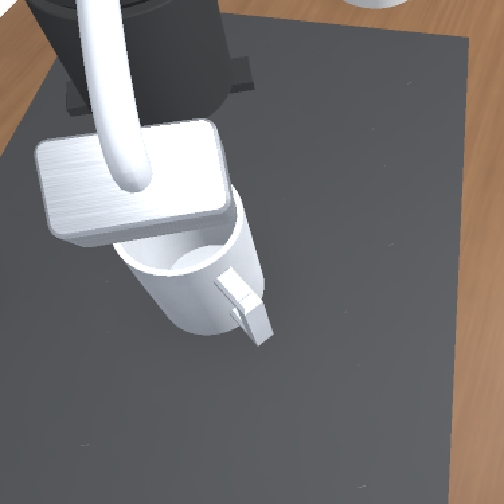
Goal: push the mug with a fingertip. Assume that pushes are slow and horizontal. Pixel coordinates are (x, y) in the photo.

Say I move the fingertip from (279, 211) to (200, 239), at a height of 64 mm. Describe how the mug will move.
It slides along with almost no turn.
